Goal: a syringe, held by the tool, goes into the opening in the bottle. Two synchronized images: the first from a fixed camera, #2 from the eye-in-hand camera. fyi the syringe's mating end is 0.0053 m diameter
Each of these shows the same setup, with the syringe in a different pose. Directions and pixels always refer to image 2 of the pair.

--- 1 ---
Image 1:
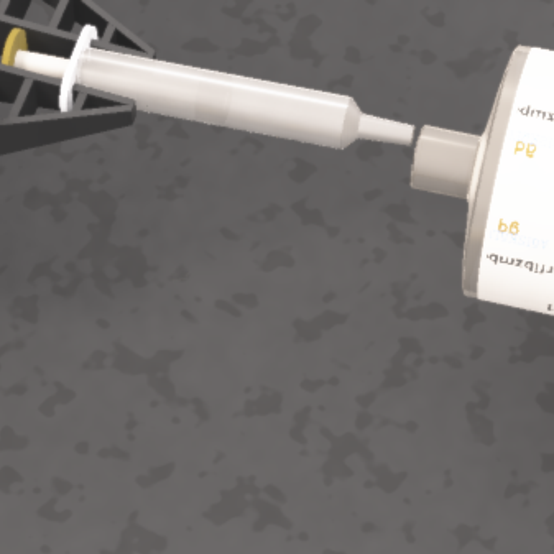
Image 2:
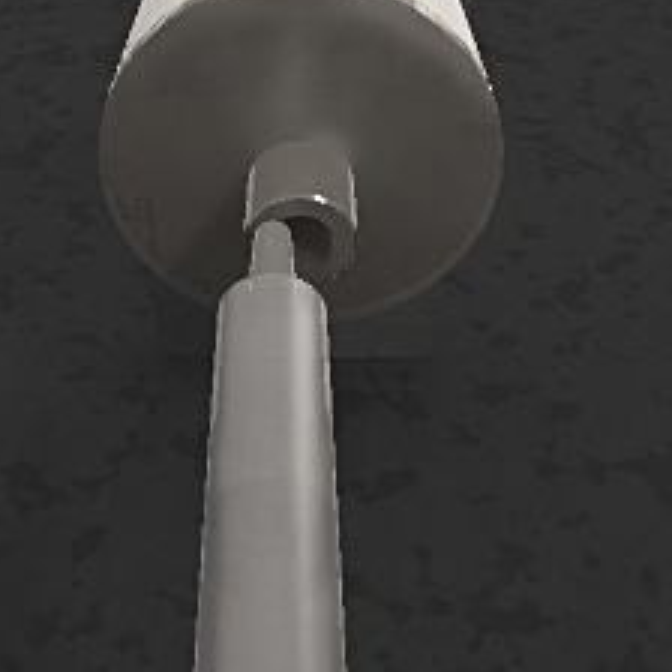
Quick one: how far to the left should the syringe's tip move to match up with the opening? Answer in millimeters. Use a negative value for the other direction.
-3

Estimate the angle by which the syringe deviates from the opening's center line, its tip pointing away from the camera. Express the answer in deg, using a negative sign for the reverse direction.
0
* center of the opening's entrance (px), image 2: [300, 243]
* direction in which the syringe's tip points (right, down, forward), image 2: [-0.01, -0.54, 0.84]
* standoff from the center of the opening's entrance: 2 mm

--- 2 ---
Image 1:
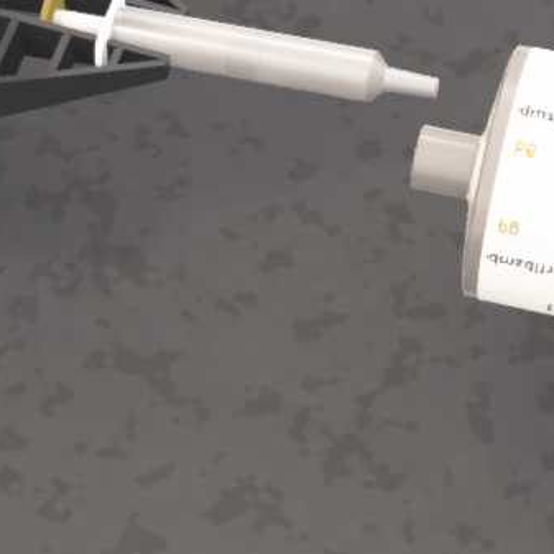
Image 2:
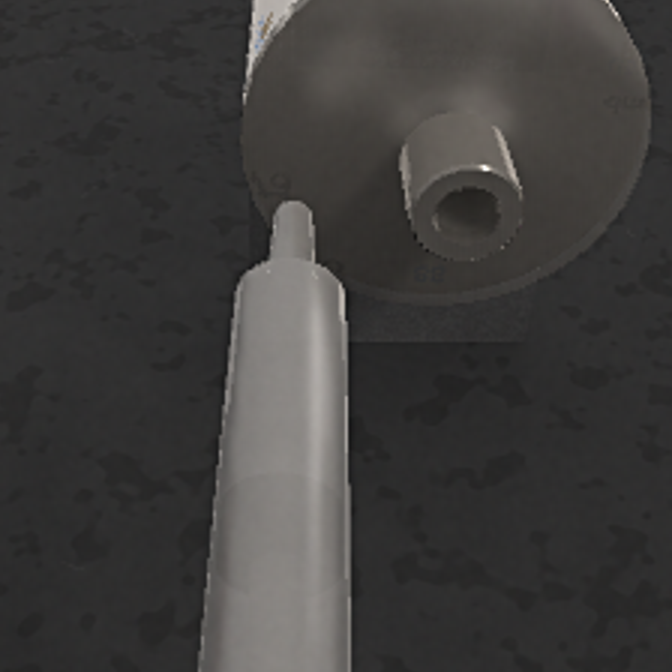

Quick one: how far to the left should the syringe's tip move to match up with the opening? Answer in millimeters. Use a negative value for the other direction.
-20

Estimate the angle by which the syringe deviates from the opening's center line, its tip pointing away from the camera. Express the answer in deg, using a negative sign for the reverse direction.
-2
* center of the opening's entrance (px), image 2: [467, 216]
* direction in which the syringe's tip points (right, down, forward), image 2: [0.03, -0.58, 0.82]
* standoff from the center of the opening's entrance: 0 mm

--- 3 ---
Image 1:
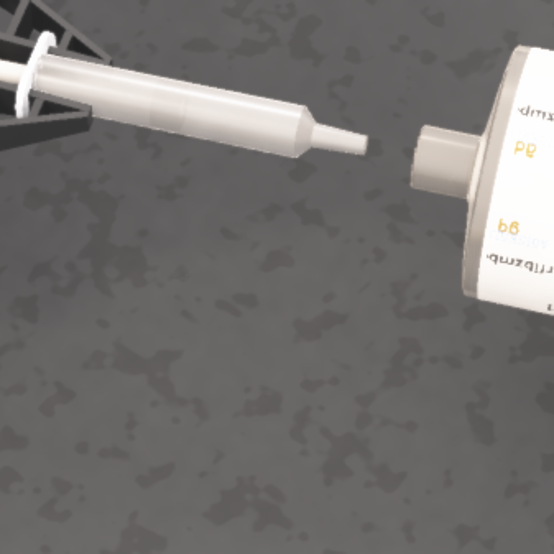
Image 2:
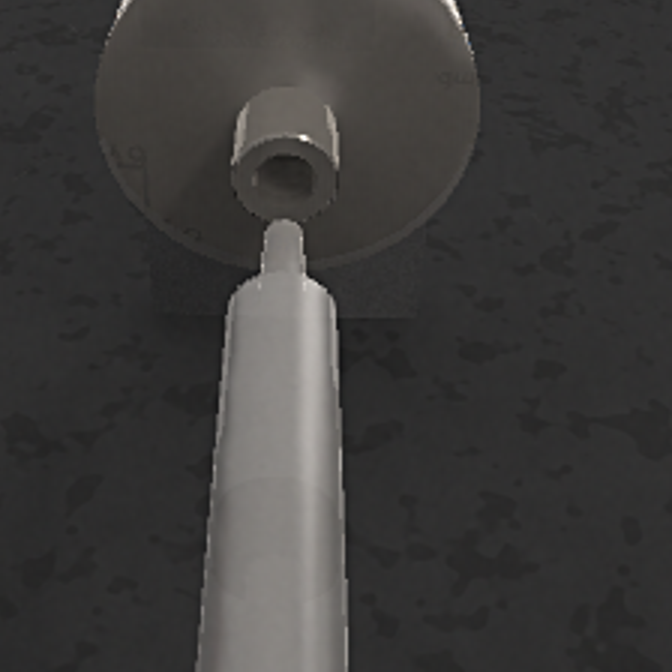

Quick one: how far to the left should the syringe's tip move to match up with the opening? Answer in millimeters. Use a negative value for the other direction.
0

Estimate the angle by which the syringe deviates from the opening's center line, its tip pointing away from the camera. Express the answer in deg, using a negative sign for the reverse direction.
0
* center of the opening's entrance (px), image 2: [285, 181]
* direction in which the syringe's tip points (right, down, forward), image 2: [0.01, -0.54, 0.84]
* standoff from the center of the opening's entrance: 11 mm

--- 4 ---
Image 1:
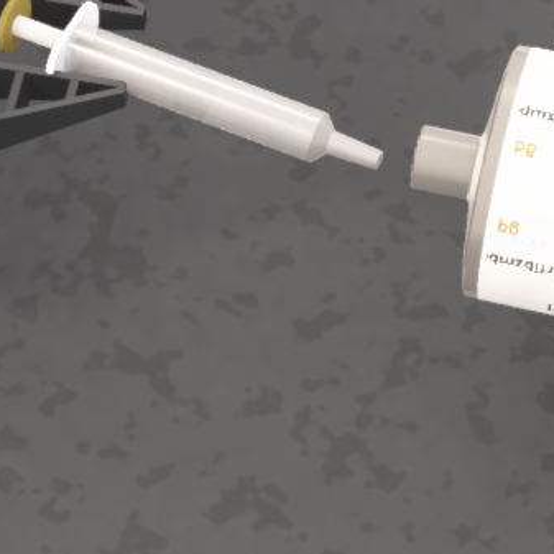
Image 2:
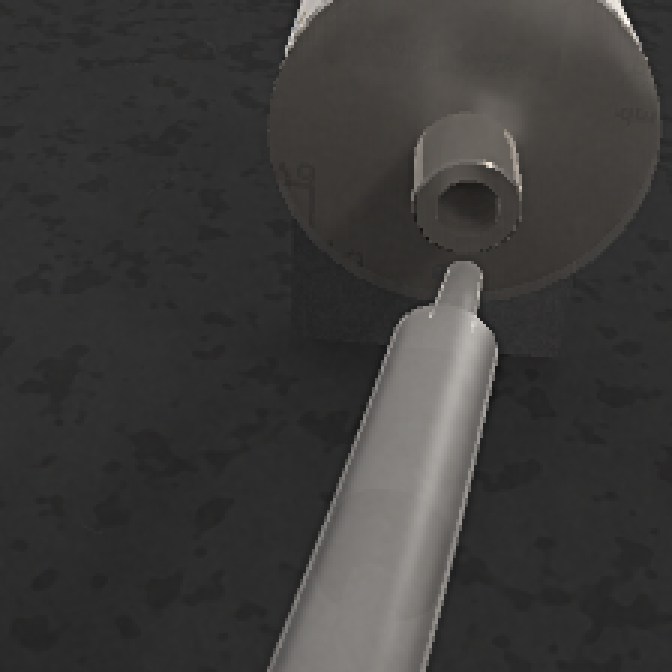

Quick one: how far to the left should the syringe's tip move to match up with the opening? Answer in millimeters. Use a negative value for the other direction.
-1

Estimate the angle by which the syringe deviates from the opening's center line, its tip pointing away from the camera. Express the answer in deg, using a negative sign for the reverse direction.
3
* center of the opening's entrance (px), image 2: [468, 209]
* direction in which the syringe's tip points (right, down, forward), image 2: [0.29, -0.46, 0.84]
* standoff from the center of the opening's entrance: 8 mm

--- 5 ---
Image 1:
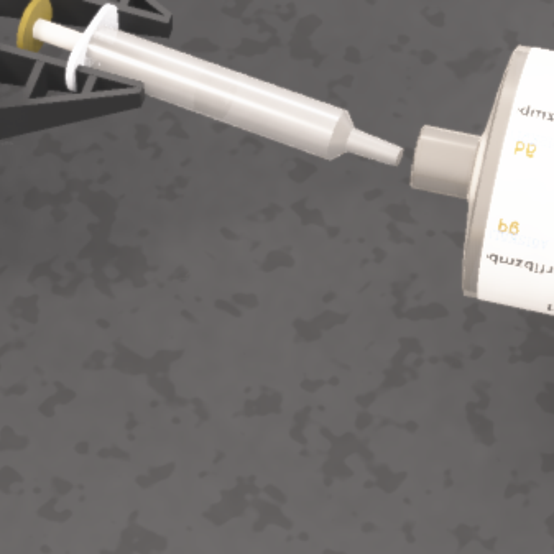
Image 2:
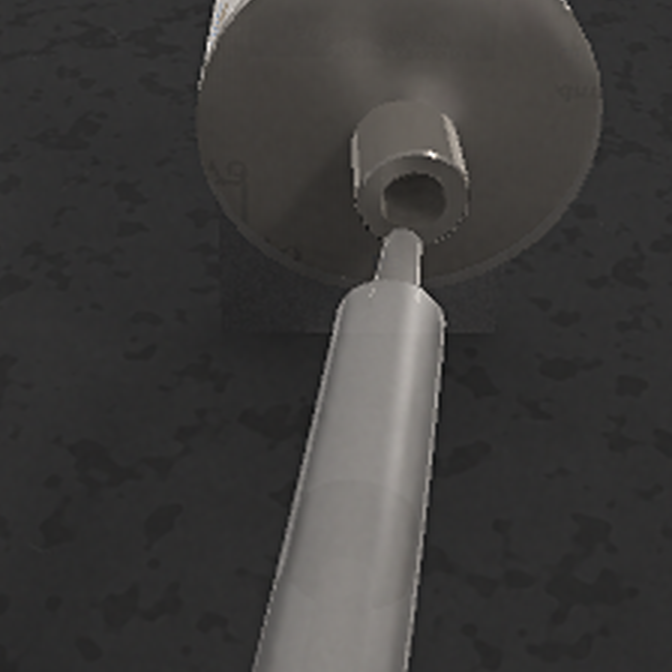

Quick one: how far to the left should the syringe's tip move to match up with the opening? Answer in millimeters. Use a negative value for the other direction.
-2

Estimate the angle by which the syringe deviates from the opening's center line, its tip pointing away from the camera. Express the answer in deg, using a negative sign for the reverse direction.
2
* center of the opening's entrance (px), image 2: [413, 201]
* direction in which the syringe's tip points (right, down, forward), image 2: [0.18, -0.52, 0.83]
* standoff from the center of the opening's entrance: 4 mm
